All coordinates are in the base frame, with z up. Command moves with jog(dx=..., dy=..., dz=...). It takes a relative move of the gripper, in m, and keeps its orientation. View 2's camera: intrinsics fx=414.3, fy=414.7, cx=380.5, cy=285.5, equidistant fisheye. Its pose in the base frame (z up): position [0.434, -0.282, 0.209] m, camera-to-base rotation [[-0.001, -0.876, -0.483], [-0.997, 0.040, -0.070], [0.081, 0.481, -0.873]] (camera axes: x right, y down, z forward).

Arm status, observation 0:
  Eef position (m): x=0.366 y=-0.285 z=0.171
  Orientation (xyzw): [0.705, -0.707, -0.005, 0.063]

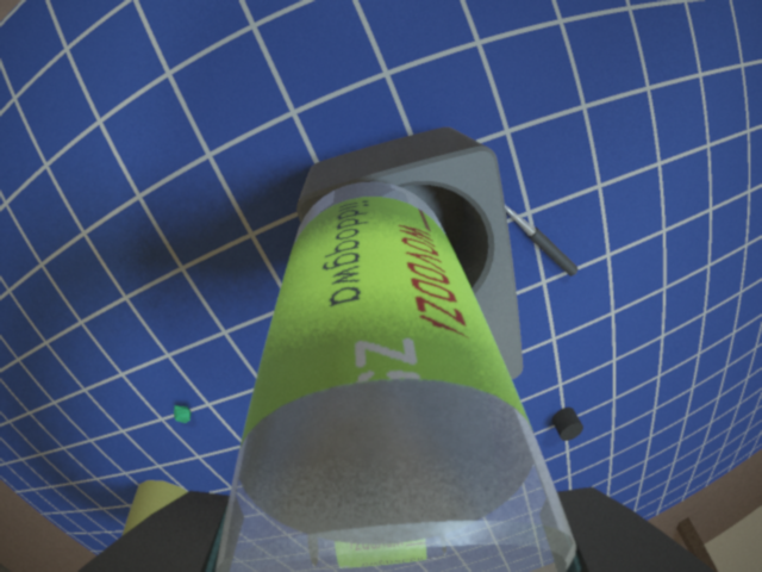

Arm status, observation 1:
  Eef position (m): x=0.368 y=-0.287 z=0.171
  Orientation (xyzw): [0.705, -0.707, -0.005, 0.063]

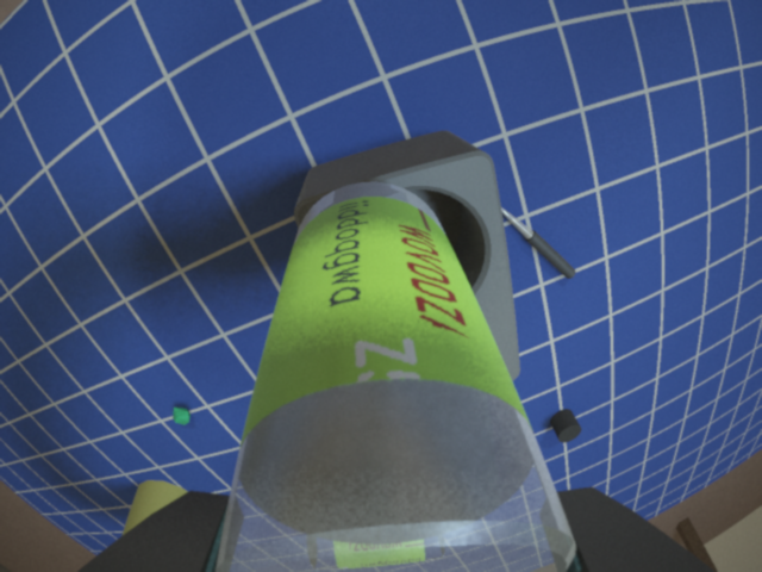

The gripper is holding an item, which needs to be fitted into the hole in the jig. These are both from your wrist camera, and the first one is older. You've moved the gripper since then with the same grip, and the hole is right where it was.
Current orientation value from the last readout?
[0.705, -0.707, -0.005, 0.063]
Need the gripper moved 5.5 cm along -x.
jog(dx=-0.055, dy=0.000, dz=0.000)
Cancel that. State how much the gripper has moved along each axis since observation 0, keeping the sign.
x=0.002 y=-0.002 z=0.000
